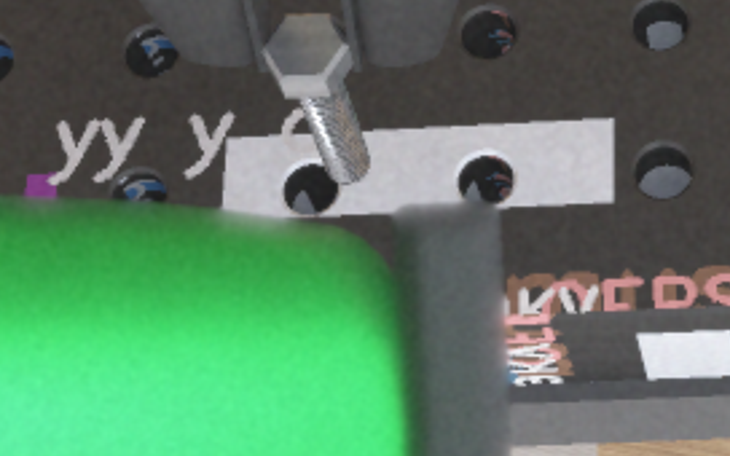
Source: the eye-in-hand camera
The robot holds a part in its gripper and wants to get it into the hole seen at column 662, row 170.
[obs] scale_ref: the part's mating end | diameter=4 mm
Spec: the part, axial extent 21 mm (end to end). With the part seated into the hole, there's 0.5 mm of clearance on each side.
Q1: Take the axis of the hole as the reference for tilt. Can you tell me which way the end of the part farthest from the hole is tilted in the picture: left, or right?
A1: Right
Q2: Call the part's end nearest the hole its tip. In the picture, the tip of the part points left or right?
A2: left
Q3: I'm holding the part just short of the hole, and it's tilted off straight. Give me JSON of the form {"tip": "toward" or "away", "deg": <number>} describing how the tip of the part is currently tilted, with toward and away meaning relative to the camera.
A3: {"tip": "toward", "deg": 2}
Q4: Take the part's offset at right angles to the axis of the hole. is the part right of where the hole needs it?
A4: no
